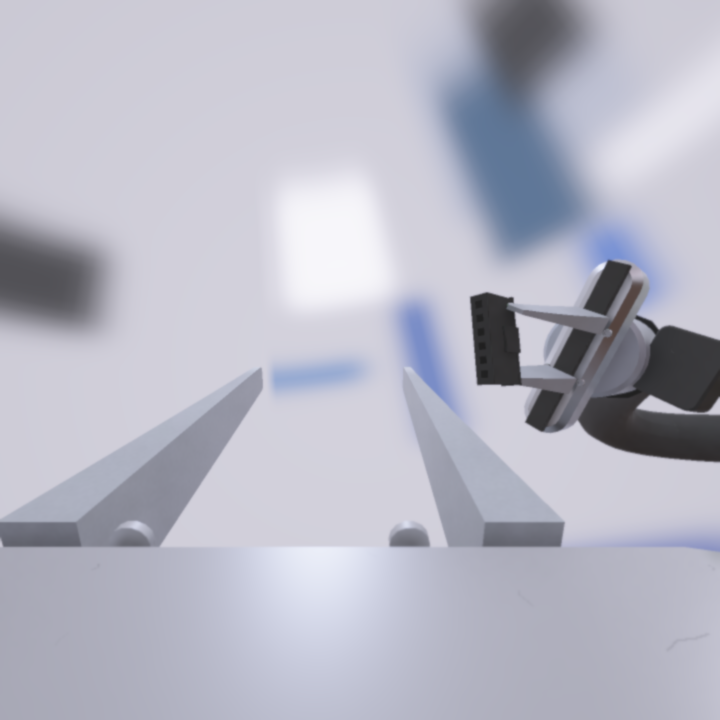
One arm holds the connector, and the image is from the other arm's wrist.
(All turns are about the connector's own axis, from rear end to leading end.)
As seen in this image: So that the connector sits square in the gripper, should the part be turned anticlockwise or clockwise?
Clockwise
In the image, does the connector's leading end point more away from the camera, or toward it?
Toward
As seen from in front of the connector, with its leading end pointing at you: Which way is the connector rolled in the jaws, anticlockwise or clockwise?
Anticlockwise
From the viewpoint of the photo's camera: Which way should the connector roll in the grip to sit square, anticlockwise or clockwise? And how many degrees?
32° clockwise
